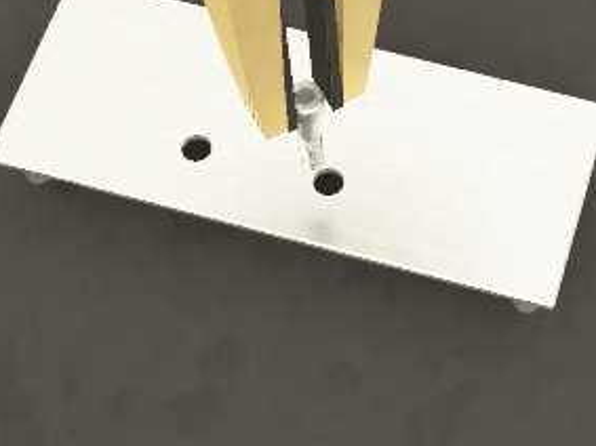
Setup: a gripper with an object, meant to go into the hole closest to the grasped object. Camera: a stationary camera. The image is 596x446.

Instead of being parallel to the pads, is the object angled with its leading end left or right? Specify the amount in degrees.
0 deg
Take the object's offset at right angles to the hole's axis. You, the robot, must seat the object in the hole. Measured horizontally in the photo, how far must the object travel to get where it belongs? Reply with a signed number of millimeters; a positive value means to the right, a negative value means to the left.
+2 mm
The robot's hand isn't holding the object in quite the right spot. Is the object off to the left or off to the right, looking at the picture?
It's off to the left.
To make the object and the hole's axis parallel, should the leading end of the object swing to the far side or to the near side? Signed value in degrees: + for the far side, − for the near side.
1
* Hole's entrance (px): (328, 181)
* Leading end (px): (312, 162)
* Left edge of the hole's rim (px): (312, 183)
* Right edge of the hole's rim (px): (344, 180)
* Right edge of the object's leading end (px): (324, 160)
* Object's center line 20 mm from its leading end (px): (305, 98)
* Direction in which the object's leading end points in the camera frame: [0.01, 0.51, 0.86]
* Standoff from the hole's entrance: 11 mm
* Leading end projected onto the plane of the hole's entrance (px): (316, 192)
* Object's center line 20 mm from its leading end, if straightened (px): (305, 100)
